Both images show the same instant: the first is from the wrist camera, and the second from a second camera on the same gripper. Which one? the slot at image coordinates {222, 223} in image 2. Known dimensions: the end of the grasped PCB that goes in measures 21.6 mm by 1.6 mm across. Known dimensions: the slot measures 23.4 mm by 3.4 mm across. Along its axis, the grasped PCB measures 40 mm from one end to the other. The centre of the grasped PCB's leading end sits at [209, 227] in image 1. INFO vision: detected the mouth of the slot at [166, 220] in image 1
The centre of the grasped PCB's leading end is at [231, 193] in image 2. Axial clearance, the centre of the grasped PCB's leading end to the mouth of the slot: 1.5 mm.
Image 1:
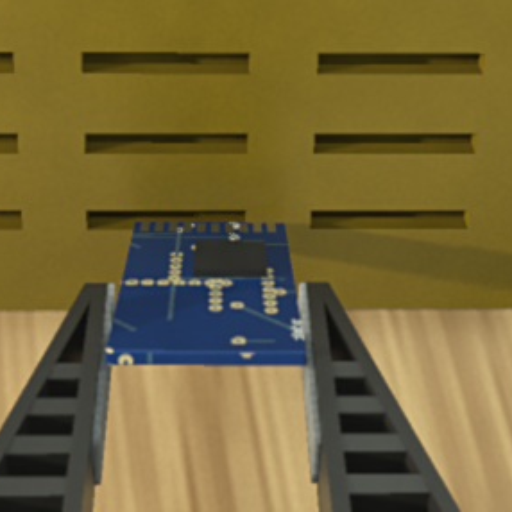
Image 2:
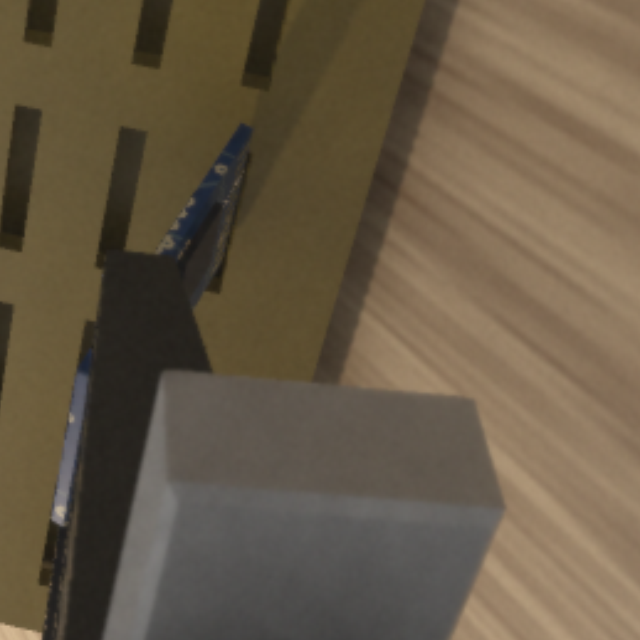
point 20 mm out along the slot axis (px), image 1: [161, 322]
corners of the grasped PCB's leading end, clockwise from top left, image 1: [135, 221], [284, 222], [284, 233], [135, 232]
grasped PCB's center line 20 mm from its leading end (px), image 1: [208, 283]
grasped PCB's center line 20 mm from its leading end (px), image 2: [160, 307]
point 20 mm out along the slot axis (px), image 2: [210, 355]
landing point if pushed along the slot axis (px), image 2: [232, 184]
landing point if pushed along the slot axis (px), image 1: [209, 220]

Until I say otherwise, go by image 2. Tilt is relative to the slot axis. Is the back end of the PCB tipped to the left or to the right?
left

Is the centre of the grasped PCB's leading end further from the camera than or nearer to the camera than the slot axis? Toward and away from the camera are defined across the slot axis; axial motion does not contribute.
nearer

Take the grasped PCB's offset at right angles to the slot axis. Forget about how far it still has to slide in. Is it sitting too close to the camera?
Yes

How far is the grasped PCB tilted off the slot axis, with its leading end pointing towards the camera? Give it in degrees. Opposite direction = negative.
-1

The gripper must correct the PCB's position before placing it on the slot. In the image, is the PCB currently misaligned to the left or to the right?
To the right

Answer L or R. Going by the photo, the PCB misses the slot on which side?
R

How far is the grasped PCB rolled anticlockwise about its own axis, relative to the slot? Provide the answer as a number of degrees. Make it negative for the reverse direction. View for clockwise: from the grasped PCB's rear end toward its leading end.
0
